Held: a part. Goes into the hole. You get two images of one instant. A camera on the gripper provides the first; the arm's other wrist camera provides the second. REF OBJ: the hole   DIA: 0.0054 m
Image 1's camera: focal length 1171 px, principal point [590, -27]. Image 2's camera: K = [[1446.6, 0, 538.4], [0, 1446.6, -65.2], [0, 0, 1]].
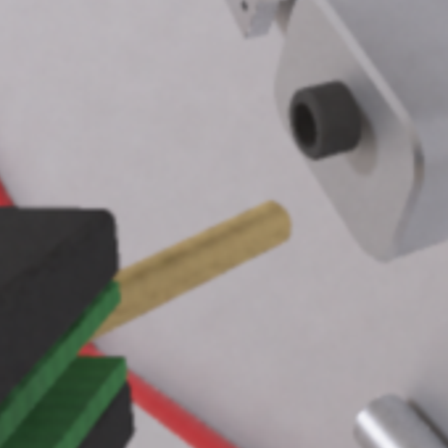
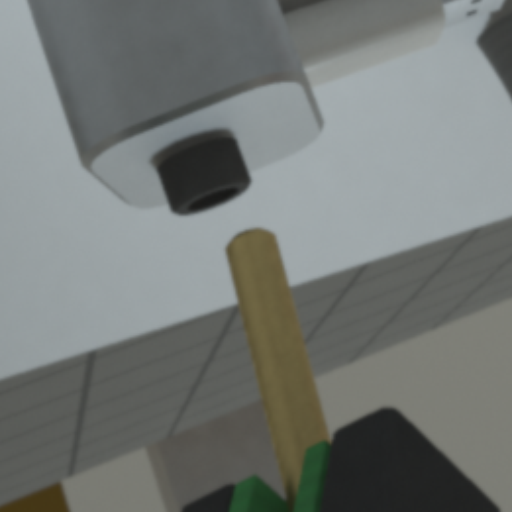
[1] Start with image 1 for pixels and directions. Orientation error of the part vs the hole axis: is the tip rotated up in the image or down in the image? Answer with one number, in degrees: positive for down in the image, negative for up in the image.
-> -7

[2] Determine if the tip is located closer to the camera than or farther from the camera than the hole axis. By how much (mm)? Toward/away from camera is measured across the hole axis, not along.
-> closer, 3.3 mm

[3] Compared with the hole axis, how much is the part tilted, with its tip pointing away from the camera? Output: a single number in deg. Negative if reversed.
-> 11

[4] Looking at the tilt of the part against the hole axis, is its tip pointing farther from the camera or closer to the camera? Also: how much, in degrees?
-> farther, 11 degrees

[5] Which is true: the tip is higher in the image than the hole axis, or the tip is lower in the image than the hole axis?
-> lower
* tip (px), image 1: [281, 218]
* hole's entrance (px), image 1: [305, 125]
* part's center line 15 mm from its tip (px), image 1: [160, 278]
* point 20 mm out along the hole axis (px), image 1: [129, 170]
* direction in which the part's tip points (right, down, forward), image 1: [0.58, -0.22, 0.79]
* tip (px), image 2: [249, 236]
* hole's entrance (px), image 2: [212, 199]
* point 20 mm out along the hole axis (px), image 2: [281, 389]
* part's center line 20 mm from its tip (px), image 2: [302, 443]
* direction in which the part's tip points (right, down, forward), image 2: [-0.33, -0.79, 0.51]
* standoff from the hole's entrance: 6.9 mm
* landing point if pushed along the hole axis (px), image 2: [224, 169]
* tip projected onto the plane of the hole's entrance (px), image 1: [338, 201]
